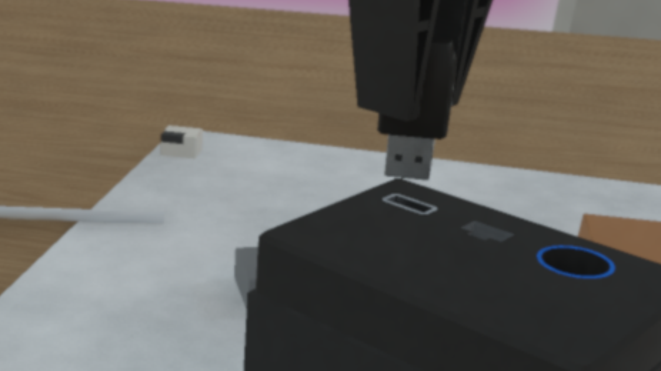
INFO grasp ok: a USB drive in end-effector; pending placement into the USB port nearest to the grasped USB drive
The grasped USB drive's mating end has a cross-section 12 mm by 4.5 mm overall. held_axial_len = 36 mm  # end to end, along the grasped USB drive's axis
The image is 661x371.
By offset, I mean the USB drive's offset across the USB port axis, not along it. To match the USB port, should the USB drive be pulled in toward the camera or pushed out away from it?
Pushed out
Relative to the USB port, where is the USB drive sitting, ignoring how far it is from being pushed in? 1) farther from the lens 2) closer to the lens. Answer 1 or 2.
2
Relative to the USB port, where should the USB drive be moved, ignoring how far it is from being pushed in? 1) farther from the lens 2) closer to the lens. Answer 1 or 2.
1
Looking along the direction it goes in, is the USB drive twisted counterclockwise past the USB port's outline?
Yes.
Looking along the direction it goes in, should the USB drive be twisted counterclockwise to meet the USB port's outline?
No.
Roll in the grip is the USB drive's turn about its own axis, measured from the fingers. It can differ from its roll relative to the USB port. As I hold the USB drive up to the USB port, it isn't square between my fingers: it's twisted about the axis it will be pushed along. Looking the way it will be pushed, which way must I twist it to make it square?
Clockwise
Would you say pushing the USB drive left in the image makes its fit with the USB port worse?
Yes
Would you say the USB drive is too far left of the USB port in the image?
Yes
